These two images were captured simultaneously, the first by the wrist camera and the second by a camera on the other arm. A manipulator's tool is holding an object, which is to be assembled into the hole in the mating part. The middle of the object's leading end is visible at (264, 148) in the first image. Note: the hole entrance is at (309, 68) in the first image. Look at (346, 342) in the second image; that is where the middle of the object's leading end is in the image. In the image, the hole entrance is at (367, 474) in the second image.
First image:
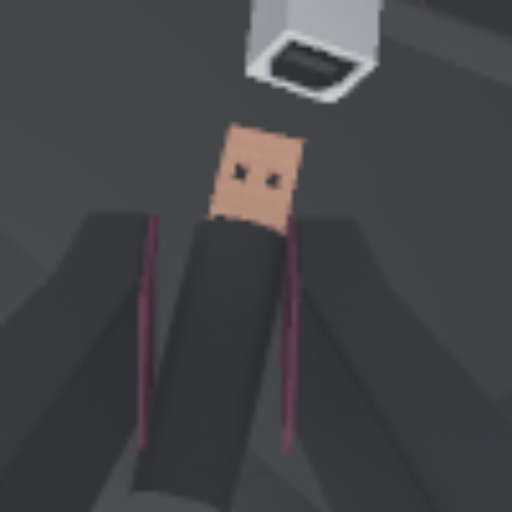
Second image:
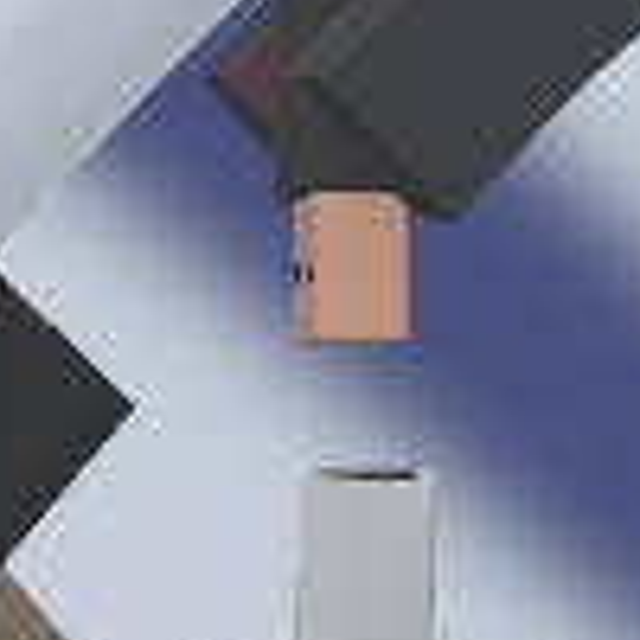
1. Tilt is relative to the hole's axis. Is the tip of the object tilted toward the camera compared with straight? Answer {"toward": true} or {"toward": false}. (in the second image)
{"toward": true}

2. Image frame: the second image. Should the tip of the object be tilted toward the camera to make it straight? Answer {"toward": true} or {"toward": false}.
{"toward": false}

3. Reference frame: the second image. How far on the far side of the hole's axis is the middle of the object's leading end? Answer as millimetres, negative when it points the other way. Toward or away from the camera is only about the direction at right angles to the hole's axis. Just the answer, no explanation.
+4

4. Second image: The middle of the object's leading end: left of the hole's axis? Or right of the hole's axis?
Left

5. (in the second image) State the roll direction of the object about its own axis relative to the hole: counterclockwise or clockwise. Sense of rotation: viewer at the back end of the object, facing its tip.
Counterclockwise
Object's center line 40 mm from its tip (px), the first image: (182, 492)
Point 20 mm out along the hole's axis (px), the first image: (293, 227)
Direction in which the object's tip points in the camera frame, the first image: [0.23, -0.79, 0.56]
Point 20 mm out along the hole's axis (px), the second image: (372, 227)
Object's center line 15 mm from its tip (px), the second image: (346, 162)
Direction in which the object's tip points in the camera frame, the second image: [0.00, 1.00, -0.05]
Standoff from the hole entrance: 11 mm
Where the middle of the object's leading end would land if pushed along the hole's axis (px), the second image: (343, 470)
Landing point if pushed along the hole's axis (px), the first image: (273, 66)

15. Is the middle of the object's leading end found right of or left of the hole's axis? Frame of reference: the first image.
Left
